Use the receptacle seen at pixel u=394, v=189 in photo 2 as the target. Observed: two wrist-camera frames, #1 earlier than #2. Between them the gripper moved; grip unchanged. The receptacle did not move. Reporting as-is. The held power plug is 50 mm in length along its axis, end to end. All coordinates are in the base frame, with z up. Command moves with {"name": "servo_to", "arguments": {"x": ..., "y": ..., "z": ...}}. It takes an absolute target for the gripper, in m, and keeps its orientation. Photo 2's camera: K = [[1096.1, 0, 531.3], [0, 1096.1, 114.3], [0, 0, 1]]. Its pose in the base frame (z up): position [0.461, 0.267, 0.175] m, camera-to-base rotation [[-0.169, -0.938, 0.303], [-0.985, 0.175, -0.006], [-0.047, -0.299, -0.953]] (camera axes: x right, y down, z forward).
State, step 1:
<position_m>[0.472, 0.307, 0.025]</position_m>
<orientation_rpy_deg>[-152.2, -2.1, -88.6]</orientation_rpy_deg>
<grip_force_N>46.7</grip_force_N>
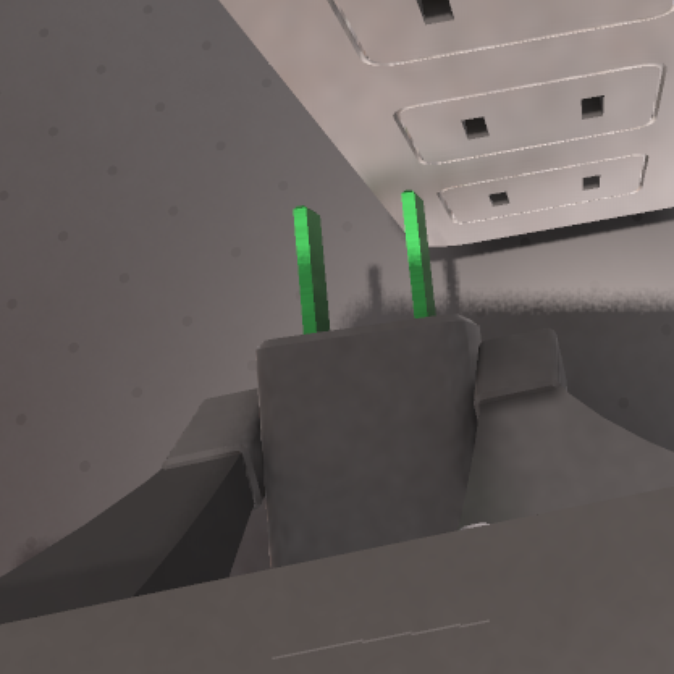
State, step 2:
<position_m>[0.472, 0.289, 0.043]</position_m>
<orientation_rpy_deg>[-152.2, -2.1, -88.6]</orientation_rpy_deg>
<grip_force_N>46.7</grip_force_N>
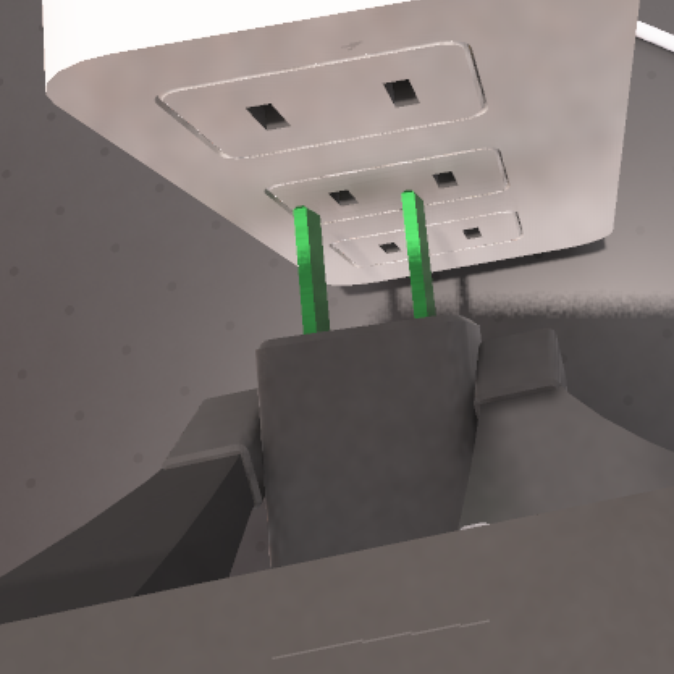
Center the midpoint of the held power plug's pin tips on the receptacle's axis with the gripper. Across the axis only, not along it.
{"name": "servo_to", "arguments": {"x": 0.472, "y": 0.285, "z": 0.038}}
